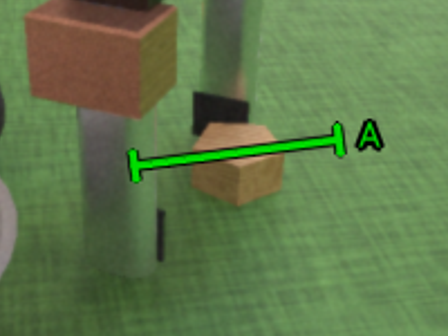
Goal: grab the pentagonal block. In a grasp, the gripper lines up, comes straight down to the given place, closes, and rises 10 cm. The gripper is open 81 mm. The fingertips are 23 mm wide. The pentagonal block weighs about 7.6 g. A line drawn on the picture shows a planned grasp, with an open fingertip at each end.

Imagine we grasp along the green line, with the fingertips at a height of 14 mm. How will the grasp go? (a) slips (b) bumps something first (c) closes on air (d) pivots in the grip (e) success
e
